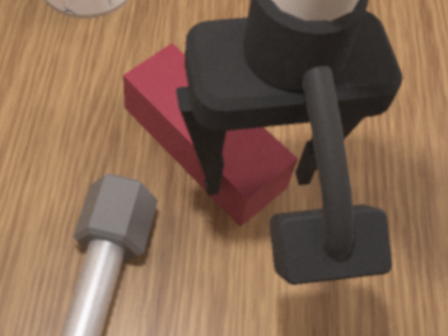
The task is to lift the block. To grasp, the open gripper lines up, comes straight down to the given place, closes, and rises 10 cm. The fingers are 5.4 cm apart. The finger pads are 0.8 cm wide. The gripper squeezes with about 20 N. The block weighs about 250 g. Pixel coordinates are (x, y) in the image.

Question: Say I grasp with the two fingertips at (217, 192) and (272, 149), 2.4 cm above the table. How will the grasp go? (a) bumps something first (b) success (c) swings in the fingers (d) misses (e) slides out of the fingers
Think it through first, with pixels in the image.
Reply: Way in: clear.
The fingers overlap it by 2.0 cm from their tips.
Width at the pads: 4.7 cm
Once gripped, the pads press on it head-on.
Weight: about 250 g
Center of mass: (205, 131), 4.3 cm horizontally from the middle of where it's gripped
The pads can hold that.
Answer: b
